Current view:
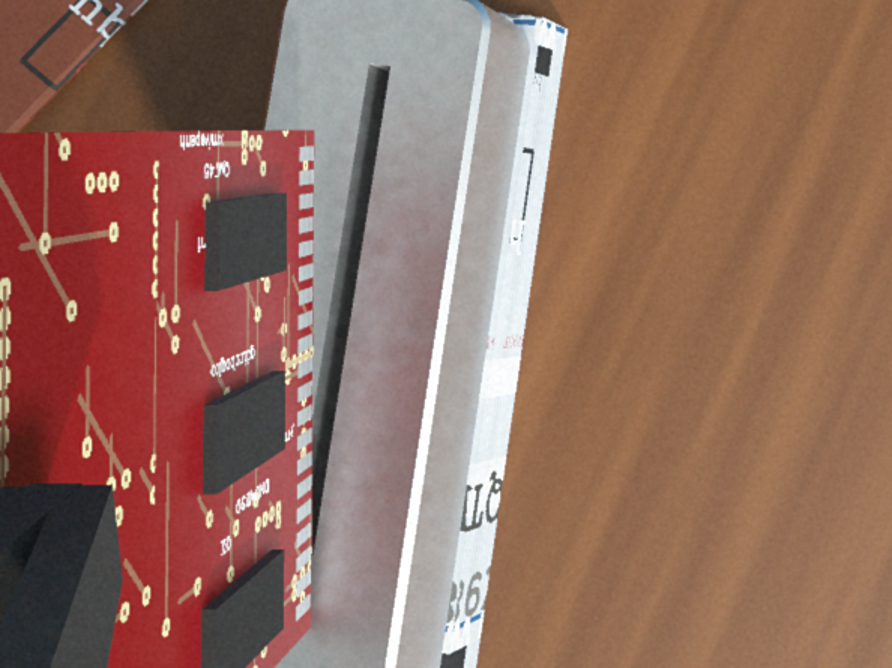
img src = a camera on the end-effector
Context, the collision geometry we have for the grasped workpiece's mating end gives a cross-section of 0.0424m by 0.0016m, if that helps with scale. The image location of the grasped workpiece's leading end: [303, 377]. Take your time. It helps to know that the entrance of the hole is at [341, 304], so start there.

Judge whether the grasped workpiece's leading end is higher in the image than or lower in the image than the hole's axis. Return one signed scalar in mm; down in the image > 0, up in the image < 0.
+6.1
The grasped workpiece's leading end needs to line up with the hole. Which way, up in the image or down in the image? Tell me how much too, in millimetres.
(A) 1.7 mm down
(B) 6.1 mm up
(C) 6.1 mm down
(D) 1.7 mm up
B
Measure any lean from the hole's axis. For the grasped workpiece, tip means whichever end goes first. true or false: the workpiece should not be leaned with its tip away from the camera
true
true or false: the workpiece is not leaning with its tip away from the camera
false
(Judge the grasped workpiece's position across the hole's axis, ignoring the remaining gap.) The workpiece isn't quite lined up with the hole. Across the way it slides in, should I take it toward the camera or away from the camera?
toward
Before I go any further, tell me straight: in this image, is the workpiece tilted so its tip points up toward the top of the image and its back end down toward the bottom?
Yes
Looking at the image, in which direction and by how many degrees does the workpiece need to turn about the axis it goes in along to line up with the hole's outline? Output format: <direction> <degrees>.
clockwise 7
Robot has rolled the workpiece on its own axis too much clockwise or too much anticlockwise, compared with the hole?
anticlockwise
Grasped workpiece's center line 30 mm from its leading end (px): [153, 459]
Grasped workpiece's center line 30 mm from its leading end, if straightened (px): [101, 403]
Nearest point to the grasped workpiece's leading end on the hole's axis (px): [328, 304]
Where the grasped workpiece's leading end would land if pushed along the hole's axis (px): [317, 375]
